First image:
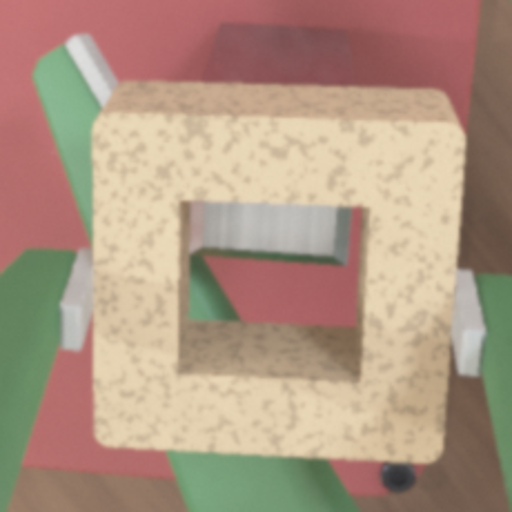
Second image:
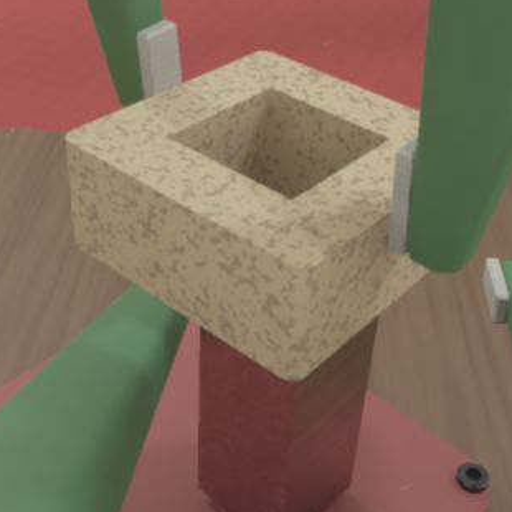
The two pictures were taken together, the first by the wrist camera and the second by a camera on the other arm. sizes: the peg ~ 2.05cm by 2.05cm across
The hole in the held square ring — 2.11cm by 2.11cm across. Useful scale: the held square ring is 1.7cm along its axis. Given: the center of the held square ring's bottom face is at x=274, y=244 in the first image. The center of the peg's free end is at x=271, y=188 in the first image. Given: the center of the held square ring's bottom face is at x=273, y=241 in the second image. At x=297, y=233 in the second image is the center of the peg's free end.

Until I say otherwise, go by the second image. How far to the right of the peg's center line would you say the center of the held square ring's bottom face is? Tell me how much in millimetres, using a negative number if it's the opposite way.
-3
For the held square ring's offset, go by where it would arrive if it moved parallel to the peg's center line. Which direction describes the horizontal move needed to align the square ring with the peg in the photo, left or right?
Right
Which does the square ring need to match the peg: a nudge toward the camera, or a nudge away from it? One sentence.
It needs a nudge away from the camera.
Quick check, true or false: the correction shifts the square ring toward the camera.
False
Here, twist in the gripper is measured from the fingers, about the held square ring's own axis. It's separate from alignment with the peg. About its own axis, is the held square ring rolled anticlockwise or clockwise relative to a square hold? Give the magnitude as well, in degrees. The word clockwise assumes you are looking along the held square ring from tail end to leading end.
anticlockwise, 1 degree
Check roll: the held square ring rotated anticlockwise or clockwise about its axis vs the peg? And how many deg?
anticlockwise, 2 degrees
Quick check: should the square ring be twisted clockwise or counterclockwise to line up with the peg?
clockwise
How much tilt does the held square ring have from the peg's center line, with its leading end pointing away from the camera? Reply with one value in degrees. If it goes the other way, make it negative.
0
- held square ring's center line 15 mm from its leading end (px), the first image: x=271, y=286
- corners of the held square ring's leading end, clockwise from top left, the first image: x=112, y=79, x=450, y=89, x=428, y=401, x=112, y=386
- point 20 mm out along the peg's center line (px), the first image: x=268, y=239
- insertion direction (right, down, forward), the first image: [0.10, -0.29, 0.95]
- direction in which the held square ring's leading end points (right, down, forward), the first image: [0.10, -0.29, 0.95]
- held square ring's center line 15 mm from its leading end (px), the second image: x=279, y=151
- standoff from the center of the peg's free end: 2 mm
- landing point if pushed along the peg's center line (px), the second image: x=272, y=253
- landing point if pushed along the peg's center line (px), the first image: x=274, y=239
